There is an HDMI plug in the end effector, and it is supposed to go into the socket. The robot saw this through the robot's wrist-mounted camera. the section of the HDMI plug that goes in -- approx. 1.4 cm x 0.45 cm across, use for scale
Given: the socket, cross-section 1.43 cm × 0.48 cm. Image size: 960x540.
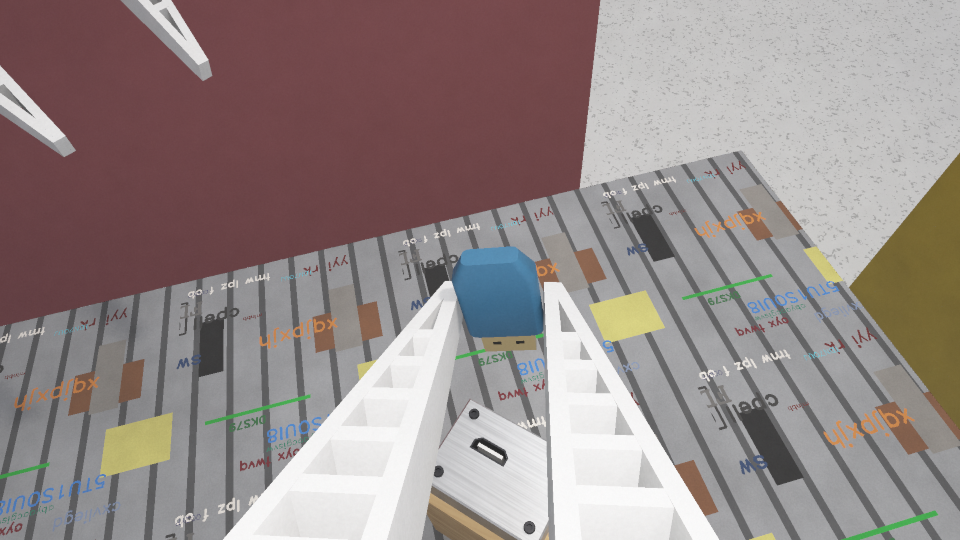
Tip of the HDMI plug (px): (511, 344)
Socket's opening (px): (490, 450)
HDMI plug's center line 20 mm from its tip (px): (500, 300)
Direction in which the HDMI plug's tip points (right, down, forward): [0.17, 0.64, 0.75]
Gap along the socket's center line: 86.7 mm
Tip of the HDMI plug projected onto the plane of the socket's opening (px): (515, 448)
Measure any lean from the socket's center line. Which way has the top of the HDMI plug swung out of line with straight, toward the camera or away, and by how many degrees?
Away from the camera, 5°
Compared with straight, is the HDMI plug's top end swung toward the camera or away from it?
The top end is swung away from the camera.
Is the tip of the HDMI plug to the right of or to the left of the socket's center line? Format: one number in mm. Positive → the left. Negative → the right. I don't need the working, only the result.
-10.1
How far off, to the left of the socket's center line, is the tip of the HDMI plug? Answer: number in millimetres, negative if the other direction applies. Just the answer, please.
-10.1
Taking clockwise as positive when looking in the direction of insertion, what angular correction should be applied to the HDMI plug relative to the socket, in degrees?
28°
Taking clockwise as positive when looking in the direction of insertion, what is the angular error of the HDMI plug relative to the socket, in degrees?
-28°
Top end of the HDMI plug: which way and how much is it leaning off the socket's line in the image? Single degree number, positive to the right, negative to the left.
-6°
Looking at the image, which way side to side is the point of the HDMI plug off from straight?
Right
